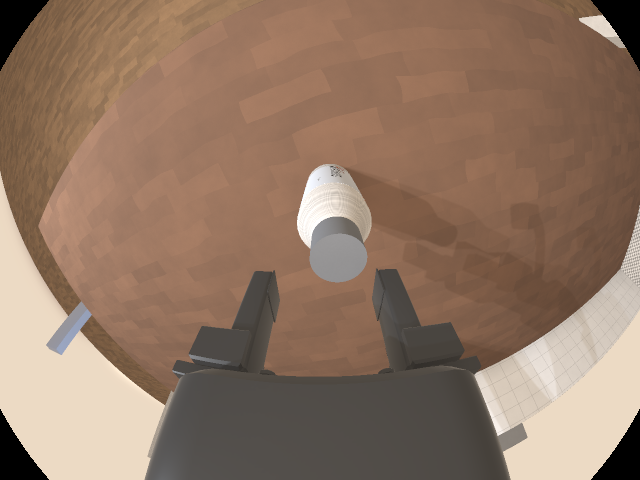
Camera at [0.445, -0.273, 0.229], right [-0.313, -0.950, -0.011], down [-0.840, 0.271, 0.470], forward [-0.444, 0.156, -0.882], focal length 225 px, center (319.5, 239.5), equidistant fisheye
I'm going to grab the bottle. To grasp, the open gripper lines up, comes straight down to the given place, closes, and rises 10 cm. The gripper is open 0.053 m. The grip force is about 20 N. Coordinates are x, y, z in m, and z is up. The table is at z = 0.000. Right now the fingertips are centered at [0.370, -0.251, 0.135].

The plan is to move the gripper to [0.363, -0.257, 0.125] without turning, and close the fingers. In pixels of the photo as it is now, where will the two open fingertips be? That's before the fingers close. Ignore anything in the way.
[294, 281] and [382, 279]

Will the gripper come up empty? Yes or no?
Yes

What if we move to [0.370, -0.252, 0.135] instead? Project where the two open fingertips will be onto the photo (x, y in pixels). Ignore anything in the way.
[280, 285] and [376, 283]

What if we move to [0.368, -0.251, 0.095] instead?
[288, 252] and [363, 250]

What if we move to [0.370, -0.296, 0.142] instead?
[360, 273] and [453, 268]

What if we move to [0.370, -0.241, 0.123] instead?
[267, 277] and [355, 276]
